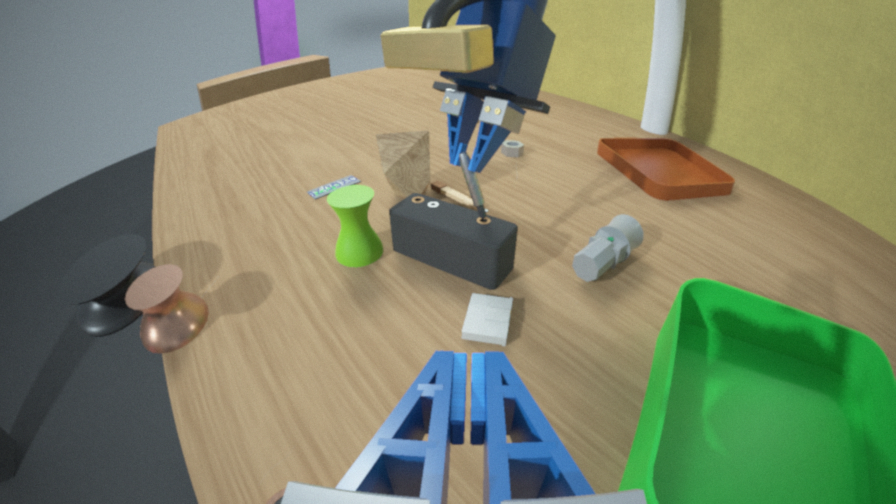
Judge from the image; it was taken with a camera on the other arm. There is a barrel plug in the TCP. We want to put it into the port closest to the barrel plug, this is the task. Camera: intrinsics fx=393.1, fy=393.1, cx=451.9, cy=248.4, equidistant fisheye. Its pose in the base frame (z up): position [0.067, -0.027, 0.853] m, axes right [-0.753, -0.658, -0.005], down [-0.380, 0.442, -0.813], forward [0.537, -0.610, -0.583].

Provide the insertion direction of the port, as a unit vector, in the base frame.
[0.00, 0.00, -1.00]
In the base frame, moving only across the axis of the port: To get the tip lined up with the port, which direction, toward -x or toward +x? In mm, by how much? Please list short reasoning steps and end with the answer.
Move to the right ≈ 0.0 mm, along [-0.81, -0.59, 0.00]
Move away from the viewer ≈ 0.0 mm, along [0.59, -0.81, 0.00]
x: 0.0 × -0.81 + 0.0 × 0.59 = 0.0 mm
Final answer: 0.0 mm
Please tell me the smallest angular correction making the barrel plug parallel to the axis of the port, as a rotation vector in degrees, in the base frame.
[4, -21, 0]
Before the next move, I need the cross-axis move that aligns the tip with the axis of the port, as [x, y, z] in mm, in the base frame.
[0.0, 0.0, 0.0]
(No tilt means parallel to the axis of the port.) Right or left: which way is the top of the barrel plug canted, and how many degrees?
Left, 19 degrees
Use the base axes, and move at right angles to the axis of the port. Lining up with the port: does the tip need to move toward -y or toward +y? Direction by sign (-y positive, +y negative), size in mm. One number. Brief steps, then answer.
Move to the right ≈ 0.0 mm, along [-0.81, -0.59, 0.00]
Move away from the viewer ≈ 0.0 mm, along [0.59, -0.81, 0.00]
y: 0.0 × -0.59 + 0.0 × -0.81 = 0.0 mm
Final answer: 0.0
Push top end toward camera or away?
toward
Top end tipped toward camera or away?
away
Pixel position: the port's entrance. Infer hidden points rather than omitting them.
(483, 220)
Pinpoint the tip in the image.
(483, 217)
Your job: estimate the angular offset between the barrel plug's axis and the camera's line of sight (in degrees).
70
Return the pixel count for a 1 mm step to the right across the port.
1.4
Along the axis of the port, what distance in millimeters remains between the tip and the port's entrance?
2.7 mm
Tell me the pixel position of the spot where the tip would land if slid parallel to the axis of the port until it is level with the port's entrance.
(483, 220)
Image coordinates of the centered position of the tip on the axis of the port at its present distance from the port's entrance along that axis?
(483, 217)
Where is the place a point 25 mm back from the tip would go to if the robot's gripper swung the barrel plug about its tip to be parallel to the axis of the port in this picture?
(485, 186)
